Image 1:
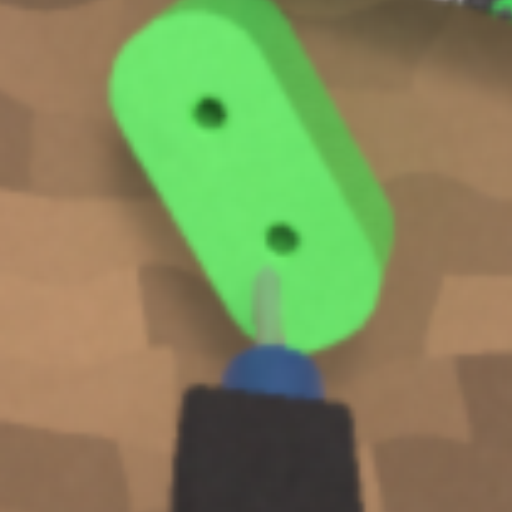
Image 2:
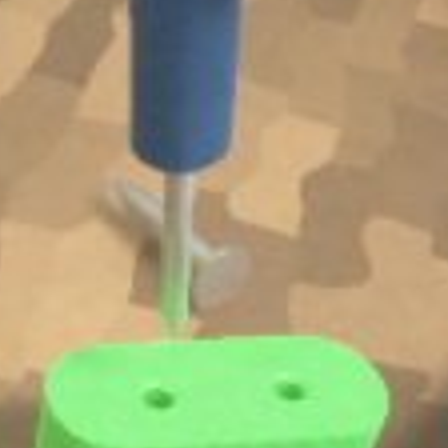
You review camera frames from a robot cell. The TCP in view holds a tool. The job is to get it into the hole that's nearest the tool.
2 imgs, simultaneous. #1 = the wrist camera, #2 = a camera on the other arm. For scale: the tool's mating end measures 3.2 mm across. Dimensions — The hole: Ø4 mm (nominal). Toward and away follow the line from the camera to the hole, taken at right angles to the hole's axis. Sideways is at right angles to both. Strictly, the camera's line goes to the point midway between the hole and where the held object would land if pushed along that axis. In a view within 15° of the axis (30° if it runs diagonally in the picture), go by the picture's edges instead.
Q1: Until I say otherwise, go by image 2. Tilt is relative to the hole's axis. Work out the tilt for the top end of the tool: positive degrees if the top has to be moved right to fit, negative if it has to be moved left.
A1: +8°
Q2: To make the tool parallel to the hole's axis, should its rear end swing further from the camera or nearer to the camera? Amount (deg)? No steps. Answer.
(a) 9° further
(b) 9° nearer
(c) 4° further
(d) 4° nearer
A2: a
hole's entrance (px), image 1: [281, 242]
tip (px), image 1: [266, 264]
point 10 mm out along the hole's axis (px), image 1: [268, 267]
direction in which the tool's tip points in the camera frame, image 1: [0.00, -0.45, 0.89]
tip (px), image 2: [173, 338]
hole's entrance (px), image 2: [158, 395]
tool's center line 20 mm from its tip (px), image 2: [177, 213]
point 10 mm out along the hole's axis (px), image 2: [173, 334]
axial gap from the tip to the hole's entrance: 9.2 mm
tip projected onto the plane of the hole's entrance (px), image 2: [159, 393]
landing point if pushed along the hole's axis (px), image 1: [278, 241]
